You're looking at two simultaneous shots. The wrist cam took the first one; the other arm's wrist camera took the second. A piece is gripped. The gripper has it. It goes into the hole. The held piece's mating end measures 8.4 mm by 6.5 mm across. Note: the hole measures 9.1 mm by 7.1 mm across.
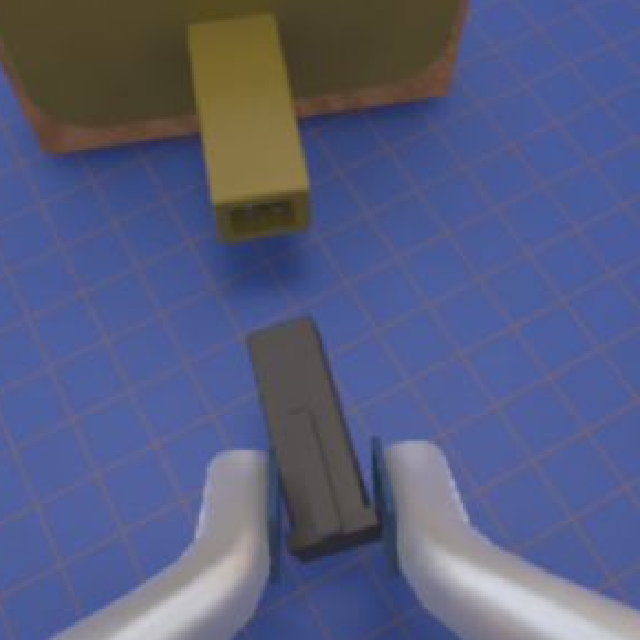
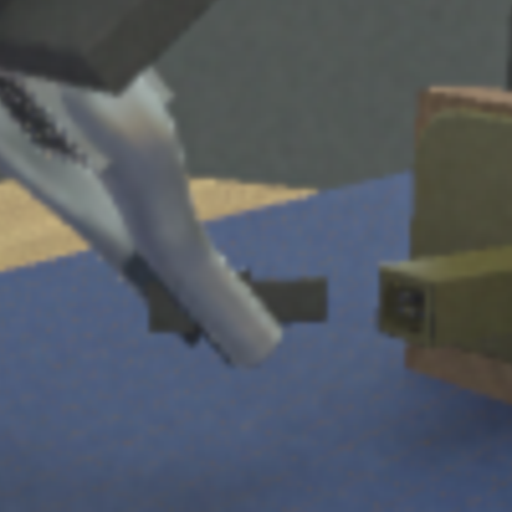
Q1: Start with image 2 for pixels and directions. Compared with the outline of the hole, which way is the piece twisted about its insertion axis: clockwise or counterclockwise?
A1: It's twisted counterclockwise.
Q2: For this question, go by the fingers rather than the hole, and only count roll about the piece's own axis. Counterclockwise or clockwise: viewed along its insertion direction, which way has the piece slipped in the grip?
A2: It has slipped counterclockwise in the grip.
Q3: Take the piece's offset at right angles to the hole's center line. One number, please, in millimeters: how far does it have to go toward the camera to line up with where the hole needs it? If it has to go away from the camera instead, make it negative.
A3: -0.8 mm
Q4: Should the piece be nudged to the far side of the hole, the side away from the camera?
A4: Yes
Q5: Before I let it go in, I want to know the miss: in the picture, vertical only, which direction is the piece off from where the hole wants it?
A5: Up
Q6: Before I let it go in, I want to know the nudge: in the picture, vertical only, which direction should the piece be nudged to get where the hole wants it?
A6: Down
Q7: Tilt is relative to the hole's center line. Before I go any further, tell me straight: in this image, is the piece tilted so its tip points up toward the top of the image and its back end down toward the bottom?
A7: No
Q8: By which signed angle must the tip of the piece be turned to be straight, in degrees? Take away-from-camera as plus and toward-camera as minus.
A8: -6°
